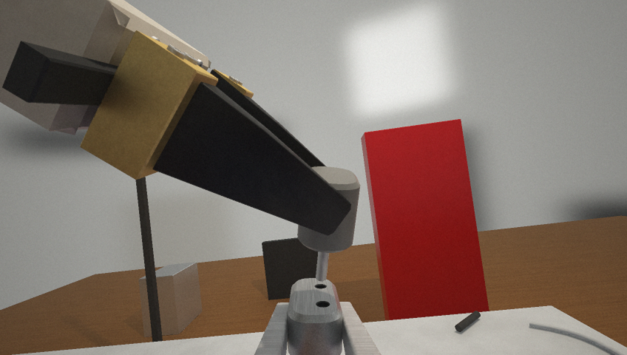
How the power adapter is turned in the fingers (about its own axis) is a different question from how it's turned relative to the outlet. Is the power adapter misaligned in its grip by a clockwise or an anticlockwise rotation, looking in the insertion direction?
Clockwise

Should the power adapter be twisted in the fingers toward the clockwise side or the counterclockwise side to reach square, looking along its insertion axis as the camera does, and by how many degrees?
the counterclockwise side, 4.5 degrees

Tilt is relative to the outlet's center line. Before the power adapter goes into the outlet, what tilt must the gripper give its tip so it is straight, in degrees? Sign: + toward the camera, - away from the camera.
+13.4°

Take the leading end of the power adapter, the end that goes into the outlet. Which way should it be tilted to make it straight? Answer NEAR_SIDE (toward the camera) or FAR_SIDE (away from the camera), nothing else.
NEAR_SIDE

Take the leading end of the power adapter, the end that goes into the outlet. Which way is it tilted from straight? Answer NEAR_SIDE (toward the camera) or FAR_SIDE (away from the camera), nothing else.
FAR_SIDE

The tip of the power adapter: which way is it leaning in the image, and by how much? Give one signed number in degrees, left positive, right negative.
5.5°

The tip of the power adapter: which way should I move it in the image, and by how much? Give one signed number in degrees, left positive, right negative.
-5.5°

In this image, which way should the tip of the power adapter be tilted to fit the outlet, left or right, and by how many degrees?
Right, 5.5 degrees

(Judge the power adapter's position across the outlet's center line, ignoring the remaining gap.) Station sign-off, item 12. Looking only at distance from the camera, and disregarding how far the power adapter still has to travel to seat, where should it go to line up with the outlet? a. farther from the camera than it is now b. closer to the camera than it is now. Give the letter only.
a

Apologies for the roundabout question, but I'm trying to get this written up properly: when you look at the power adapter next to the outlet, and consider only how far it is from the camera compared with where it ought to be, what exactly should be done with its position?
Move it farther from the camera

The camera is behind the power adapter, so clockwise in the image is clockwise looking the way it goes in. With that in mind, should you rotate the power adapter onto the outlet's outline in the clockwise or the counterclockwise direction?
Rotate it in the counterclockwise direction.
